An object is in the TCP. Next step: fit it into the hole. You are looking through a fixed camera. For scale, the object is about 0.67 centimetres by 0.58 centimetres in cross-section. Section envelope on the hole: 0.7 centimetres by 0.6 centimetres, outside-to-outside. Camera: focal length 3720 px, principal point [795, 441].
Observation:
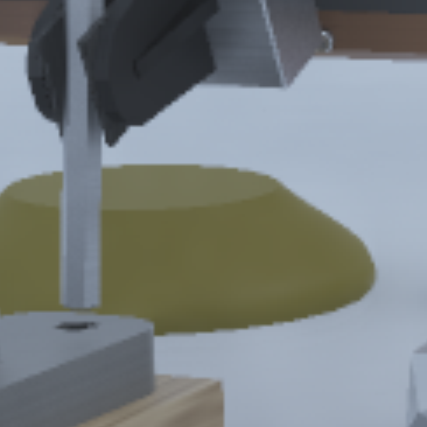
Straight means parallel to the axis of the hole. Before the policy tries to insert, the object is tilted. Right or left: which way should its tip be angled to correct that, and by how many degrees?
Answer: Right, 3 degrees
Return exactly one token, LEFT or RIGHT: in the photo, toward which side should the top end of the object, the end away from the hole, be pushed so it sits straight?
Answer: LEFT
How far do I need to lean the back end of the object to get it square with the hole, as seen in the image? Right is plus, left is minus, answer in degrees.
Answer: -3°
